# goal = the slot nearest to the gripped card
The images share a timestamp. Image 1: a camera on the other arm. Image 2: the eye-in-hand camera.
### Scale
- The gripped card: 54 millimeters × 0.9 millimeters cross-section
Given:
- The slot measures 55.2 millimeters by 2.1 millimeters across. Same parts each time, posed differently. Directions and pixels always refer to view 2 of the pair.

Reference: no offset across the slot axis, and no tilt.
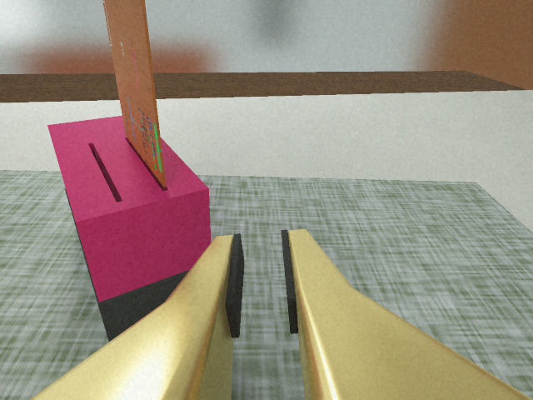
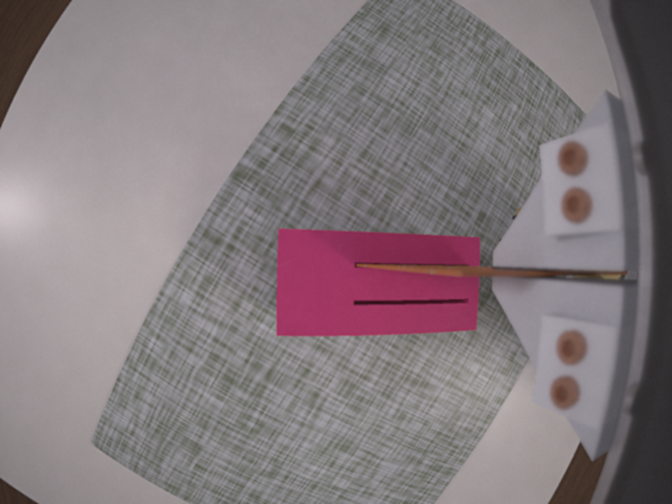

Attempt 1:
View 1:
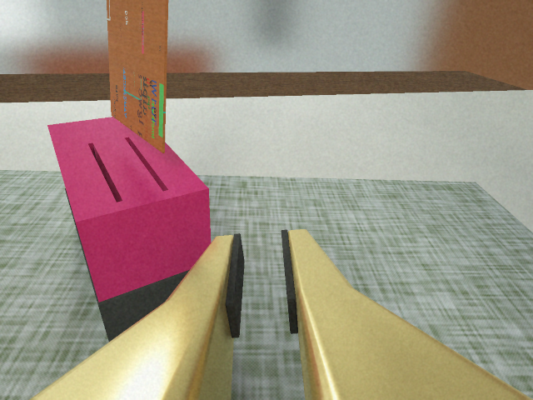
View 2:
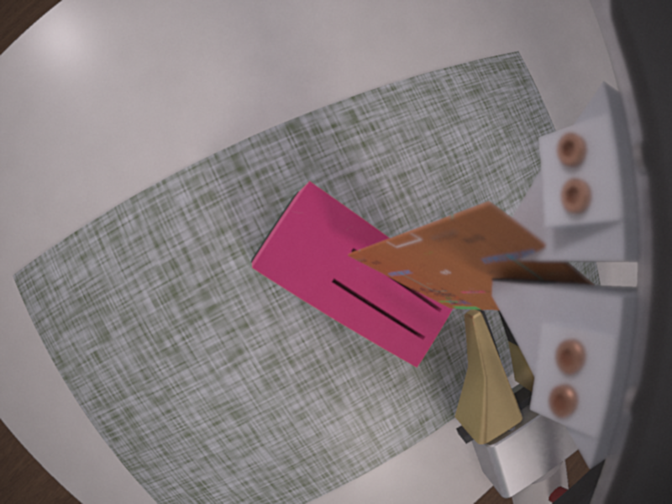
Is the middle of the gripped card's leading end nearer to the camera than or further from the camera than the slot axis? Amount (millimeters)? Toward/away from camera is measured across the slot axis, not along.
4 mm nearer
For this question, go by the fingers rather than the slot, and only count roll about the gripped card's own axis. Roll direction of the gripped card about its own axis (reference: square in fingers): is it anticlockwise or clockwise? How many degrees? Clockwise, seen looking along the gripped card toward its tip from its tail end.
25 degrees clockwise
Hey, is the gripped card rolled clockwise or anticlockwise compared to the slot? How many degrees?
6 degrees anticlockwise
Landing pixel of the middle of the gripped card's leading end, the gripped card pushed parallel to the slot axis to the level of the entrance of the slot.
(392, 280)

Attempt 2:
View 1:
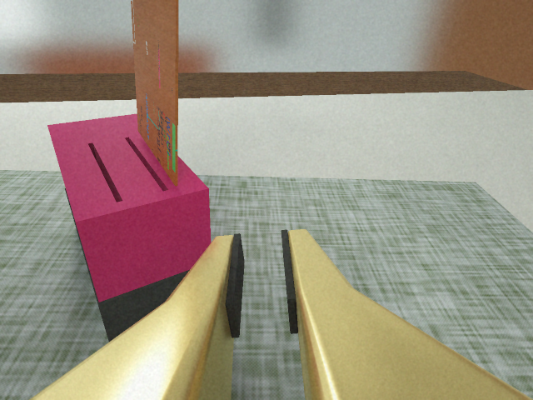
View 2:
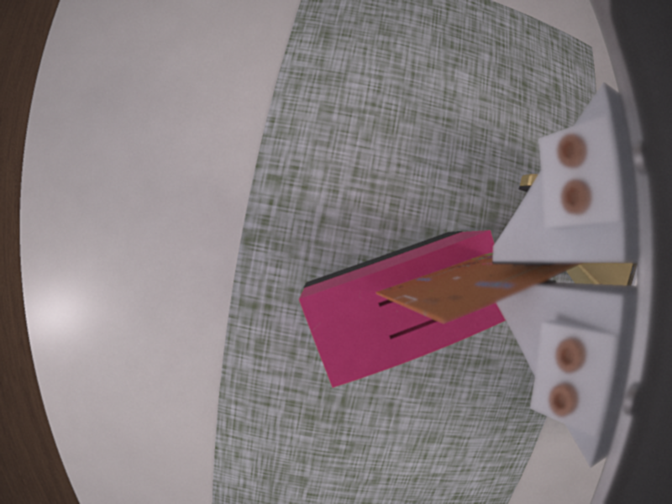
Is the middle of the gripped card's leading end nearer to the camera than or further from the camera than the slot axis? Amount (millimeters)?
3 mm nearer
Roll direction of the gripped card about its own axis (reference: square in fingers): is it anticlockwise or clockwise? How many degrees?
19 degrees anticlockwise
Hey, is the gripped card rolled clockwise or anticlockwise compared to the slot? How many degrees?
2 degrees clockwise
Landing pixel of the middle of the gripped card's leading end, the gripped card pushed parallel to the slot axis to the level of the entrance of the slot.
(432, 273)
